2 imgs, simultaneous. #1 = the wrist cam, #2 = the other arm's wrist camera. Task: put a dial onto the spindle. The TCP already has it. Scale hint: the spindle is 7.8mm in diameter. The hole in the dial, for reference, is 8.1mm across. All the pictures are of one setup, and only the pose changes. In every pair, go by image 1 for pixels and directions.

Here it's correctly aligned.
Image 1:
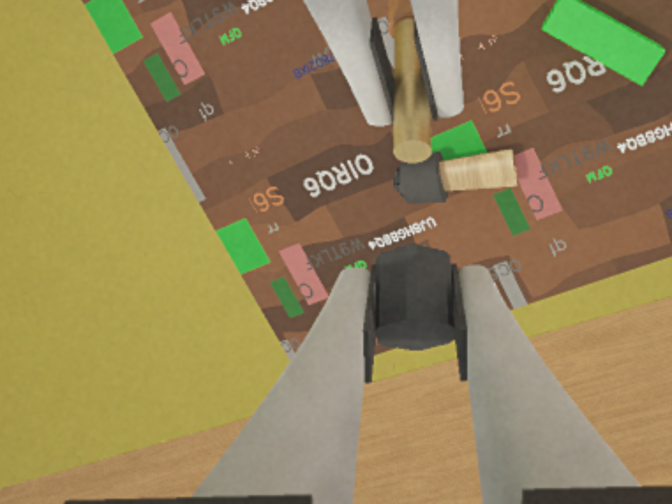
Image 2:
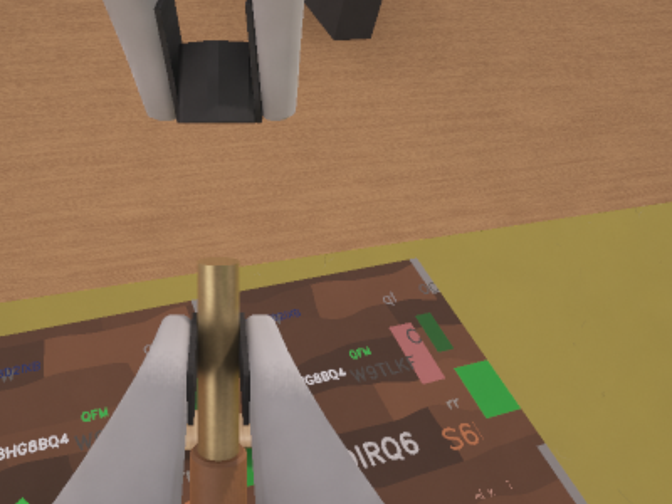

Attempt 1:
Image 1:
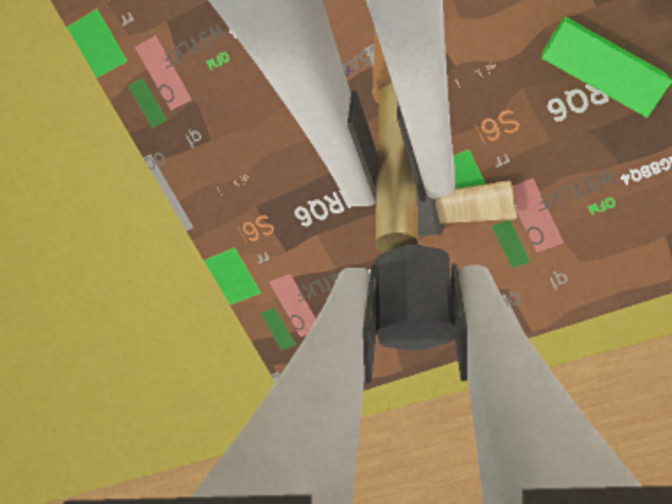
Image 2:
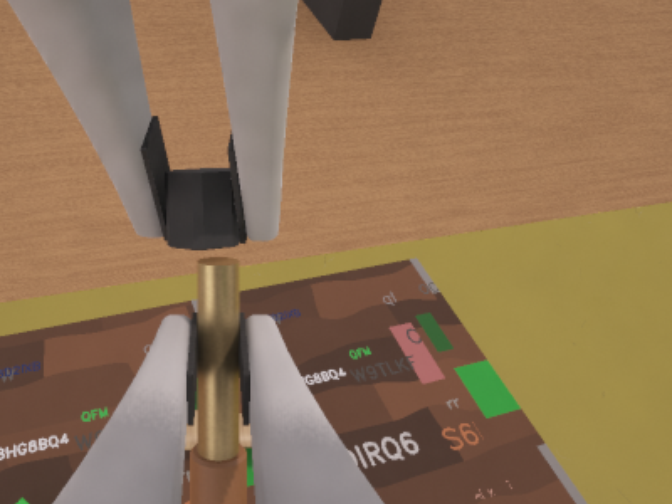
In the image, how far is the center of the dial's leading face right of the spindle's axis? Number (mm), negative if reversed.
2.9
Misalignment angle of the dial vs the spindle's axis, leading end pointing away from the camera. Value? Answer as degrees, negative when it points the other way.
0
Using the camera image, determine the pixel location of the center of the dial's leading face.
(412, 262)
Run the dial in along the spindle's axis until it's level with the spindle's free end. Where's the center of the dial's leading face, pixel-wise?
(412, 248)
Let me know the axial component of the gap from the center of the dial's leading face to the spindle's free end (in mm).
2.8 mm
